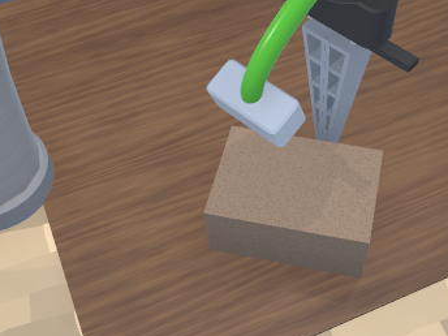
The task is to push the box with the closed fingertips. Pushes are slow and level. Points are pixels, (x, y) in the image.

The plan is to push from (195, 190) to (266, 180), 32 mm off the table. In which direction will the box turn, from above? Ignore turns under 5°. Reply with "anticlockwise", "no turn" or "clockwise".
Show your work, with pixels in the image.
In the image, it goes mostly right.
The center of mass is at (295, 200). Projected to the push's height, it's at (295, 195).
The push's line passes above the center of mass.
Pushing right, above the center of mass, turns it clockwise.
Answer: clockwise
